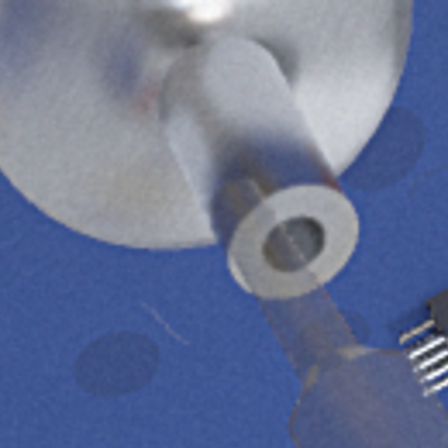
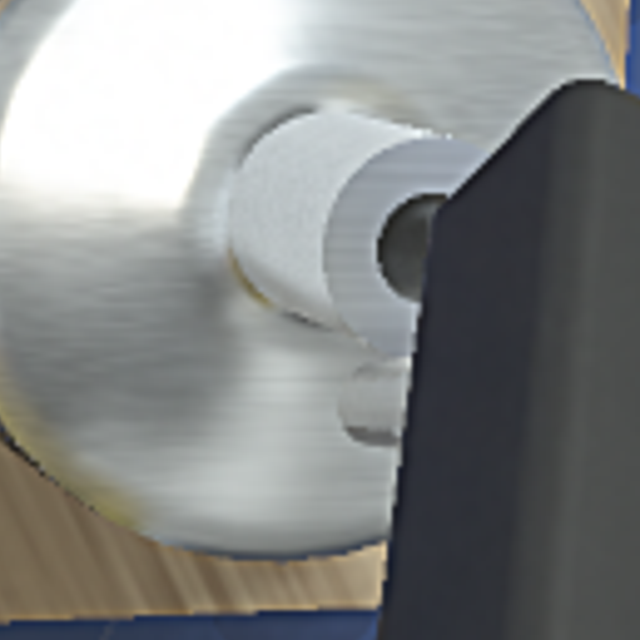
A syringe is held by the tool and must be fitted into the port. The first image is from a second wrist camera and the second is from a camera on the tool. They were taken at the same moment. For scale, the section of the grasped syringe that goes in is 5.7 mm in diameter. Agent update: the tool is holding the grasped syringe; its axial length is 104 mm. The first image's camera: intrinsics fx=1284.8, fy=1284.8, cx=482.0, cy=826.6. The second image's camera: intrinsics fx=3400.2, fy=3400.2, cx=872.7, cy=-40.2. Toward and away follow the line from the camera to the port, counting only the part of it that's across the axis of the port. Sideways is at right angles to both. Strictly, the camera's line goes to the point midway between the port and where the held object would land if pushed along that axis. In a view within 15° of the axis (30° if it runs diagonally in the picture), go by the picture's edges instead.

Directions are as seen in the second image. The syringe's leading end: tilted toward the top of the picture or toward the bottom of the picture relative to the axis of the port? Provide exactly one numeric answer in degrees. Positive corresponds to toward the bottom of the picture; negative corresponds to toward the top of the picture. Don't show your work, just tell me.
+9
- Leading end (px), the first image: [233, 201]
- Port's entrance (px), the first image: [294, 244]
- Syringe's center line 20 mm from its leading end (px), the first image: [350, 395]
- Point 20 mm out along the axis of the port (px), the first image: [382, 418]
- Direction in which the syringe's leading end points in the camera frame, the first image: [-0.50, -0.85, 0.16]
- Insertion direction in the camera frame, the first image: [-0.41, -0.86, 0.30]
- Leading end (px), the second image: [378, 404]
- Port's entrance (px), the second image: [430, 248]
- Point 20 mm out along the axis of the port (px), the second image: [563, 294]
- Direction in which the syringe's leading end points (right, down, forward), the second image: [-0.47, 0.12, 0.87]
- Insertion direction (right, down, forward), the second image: [-0.44, -0.03, 0.90]
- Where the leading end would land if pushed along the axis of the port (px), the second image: [374, 402]
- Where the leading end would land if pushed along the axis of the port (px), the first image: [230, 194]

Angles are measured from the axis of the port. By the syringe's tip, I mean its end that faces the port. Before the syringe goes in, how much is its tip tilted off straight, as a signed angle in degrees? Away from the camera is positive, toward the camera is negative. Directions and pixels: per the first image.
-8°

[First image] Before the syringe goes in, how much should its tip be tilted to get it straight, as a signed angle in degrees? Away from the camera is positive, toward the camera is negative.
+8°
